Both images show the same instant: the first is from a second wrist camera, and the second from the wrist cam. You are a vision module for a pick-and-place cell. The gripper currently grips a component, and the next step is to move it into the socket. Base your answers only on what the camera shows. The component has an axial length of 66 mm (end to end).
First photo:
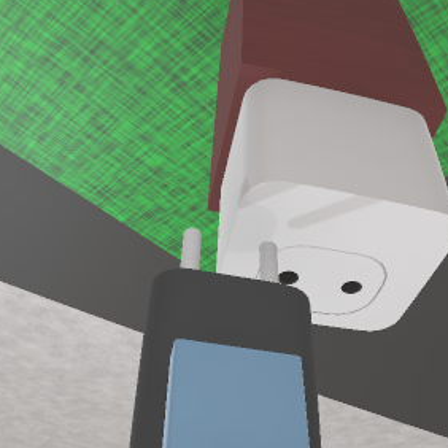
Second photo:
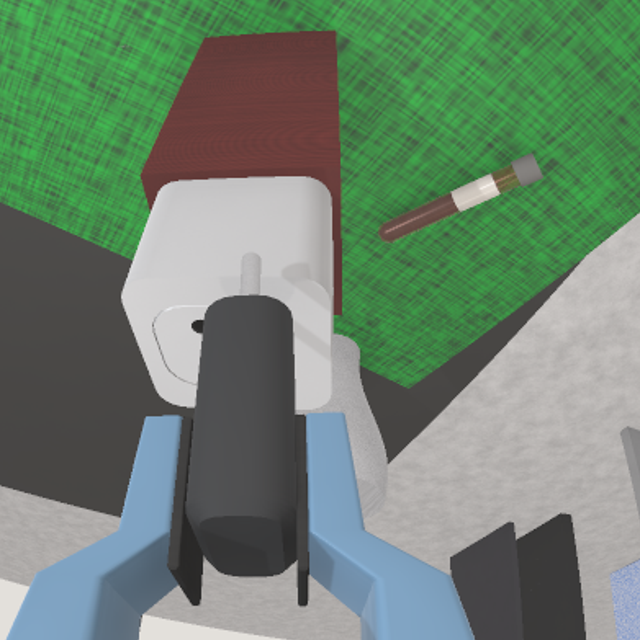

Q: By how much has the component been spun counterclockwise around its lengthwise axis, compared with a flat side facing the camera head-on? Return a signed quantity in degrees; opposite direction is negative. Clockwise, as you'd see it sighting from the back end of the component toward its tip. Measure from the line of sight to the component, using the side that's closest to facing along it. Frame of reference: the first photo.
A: -12
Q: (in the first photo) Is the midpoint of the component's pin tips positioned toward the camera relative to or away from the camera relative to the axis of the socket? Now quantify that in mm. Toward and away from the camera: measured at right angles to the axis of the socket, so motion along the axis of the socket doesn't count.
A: toward, 24 mm
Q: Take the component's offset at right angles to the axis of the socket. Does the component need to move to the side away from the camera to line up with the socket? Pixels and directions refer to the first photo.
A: Yes
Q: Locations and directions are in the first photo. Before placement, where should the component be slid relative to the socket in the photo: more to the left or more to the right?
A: It should be slid more to the right.
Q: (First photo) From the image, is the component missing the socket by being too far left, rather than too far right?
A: Yes
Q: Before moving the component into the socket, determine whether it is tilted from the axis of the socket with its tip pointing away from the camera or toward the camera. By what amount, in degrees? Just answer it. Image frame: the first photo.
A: away, 4 deg
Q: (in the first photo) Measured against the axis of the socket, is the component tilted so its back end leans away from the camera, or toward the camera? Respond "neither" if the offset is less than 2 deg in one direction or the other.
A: toward
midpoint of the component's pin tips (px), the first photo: (230, 239)
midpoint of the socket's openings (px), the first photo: (320, 282)
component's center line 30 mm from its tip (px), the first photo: (228, 337)
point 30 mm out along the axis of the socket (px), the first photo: (326, 376)
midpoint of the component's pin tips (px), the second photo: (254, 287)
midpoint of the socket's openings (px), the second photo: (207, 349)
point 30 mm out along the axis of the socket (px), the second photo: (190, 438)
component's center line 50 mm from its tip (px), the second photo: (248, 473)
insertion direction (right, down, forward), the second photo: [0.11, -0.78, 0.61]
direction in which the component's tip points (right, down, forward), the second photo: [0.03, -0.78, 0.62]
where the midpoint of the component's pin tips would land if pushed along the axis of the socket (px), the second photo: (256, 275)
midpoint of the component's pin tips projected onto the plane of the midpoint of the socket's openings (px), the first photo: (231, 226)
